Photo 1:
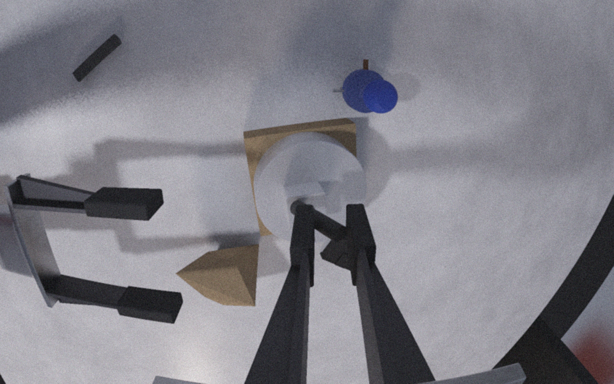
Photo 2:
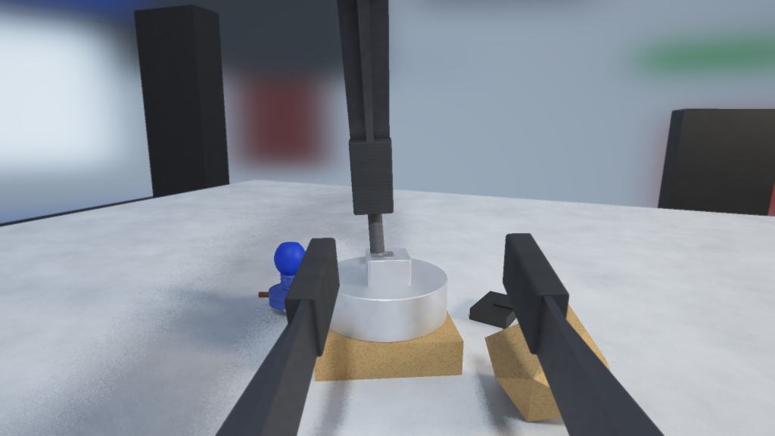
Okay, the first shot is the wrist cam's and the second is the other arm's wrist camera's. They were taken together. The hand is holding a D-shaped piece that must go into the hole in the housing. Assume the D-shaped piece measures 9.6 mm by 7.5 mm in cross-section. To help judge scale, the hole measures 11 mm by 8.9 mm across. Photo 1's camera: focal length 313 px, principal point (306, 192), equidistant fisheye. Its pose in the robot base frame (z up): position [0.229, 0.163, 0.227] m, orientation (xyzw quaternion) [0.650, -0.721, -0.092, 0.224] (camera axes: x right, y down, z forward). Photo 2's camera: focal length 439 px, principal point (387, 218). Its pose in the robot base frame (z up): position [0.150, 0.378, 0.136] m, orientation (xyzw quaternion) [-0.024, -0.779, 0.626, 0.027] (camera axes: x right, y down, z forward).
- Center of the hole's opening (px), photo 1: (307, 211)
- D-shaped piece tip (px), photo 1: (296, 207)
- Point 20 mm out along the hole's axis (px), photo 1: (314, 228)
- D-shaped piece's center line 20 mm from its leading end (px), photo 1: (315, 219)
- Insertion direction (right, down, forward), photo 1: [-0.20, -0.42, 0.88]
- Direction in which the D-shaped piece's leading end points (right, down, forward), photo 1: [-0.55, -0.29, 0.79]
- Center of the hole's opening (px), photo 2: (387, 253)
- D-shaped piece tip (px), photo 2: (378, 252)
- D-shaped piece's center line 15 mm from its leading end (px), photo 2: (376, 226)
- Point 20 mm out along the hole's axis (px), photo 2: (388, 220)
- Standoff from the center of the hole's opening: 2.8 mm
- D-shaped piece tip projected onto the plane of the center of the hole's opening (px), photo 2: (378, 257)
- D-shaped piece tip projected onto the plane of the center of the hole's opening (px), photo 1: (295, 205)
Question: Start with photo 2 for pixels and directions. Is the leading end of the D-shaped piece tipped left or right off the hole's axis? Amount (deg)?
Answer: 5° right
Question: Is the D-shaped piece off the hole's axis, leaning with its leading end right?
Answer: Yes
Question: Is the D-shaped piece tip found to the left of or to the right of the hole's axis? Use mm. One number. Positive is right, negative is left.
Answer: -5.2
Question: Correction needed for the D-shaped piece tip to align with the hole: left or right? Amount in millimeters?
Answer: 5.2 mm right
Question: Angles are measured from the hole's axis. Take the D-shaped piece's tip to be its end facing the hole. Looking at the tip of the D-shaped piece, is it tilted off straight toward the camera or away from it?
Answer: Toward
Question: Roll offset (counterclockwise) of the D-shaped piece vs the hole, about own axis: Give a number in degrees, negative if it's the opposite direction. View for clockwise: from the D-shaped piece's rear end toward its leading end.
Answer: 5
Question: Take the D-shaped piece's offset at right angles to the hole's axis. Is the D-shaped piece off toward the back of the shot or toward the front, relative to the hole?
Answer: Toward the front
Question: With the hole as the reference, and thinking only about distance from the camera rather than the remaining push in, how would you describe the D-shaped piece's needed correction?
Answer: Further from the camera
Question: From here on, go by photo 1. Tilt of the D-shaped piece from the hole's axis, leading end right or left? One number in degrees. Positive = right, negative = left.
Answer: -22
